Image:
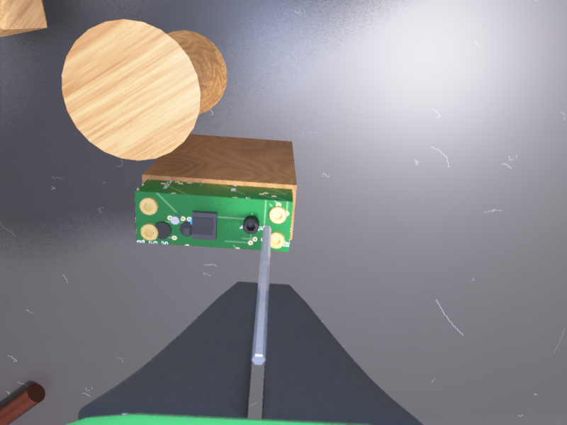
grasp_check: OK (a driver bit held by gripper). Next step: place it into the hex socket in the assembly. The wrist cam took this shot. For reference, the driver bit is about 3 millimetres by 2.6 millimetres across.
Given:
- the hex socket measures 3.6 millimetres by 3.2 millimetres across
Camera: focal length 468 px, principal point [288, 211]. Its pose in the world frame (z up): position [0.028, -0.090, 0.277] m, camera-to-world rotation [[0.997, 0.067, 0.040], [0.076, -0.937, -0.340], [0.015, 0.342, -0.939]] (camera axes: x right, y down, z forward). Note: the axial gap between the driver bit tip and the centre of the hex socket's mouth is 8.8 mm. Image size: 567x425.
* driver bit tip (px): [267, 228]
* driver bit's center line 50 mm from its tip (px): [262, 300]
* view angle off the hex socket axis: 22.2°
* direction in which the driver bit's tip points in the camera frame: [-0.02, -0.34, 0.94]
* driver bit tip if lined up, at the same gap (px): [249, 236]
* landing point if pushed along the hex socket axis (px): [267, 219]
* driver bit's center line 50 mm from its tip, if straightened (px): [261, 300]
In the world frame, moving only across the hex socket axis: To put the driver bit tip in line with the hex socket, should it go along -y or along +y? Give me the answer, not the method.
-y
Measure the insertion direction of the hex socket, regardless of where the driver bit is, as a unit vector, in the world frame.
[0.00, 0.00, -1.00]
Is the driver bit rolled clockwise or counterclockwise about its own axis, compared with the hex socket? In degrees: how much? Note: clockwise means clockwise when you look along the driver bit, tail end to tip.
Hard to tell from this view: probably between 10.0° clockwise and 22.0° counterclockwise. I'd look again from closer, or from another side.
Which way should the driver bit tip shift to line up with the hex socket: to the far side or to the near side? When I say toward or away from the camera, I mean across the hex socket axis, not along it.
far side
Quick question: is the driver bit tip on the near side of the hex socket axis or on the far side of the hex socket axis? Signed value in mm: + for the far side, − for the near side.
-4
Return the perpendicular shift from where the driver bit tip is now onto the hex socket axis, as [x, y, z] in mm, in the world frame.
[-6.2, -3.5, 0.0]
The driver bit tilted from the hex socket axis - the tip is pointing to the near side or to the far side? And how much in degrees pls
0.0°
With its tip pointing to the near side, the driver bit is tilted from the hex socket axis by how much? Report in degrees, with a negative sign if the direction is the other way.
0.0
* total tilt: 0.2°
